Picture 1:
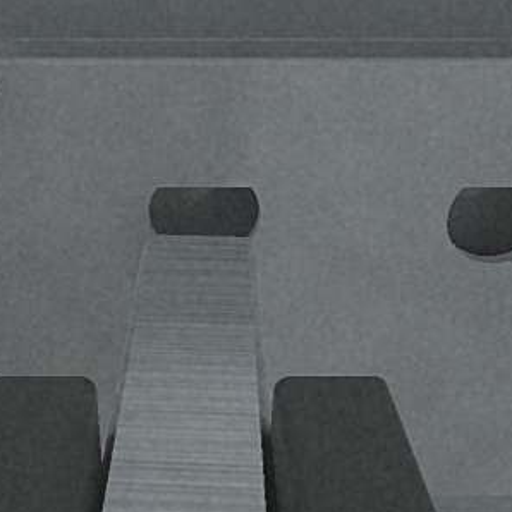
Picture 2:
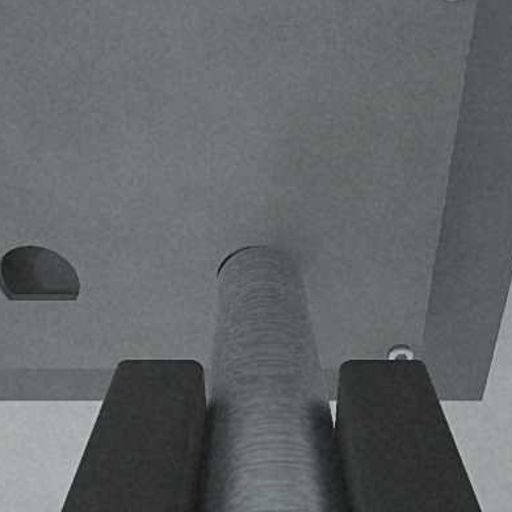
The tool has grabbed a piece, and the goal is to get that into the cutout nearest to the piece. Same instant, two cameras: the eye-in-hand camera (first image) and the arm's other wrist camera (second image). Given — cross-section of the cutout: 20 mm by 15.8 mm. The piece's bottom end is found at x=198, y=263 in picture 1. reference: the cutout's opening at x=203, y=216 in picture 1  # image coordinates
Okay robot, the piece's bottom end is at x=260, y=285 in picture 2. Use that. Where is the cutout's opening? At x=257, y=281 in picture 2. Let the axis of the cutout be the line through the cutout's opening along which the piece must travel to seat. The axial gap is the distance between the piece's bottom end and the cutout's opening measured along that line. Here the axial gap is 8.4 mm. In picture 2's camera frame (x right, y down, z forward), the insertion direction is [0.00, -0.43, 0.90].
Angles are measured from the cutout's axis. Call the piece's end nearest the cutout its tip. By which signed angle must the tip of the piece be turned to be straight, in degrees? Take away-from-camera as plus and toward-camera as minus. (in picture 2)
-2°
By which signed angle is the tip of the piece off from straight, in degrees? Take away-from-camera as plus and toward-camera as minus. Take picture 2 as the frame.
+2°
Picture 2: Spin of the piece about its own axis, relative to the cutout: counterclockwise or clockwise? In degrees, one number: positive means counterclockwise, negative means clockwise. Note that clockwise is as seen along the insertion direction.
0
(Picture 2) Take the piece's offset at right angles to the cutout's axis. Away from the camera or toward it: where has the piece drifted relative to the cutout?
Toward it
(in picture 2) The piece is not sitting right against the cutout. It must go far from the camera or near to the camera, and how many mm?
Far from the camera, by 4.6 mm.
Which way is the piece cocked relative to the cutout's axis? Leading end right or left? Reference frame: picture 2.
Left
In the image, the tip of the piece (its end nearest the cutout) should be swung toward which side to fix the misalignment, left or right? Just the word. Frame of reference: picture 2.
right
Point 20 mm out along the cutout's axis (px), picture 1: x=207, y=281
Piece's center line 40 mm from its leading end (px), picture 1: x=188, y=465
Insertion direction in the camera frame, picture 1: [0.00, -0.43, 0.90]
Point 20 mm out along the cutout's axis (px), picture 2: x=255, y=336
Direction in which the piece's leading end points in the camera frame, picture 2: [-0.05, -0.40, 0.92]
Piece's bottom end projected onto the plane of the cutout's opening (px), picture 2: x=261, y=265
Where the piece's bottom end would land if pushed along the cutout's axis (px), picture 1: x=198, y=237
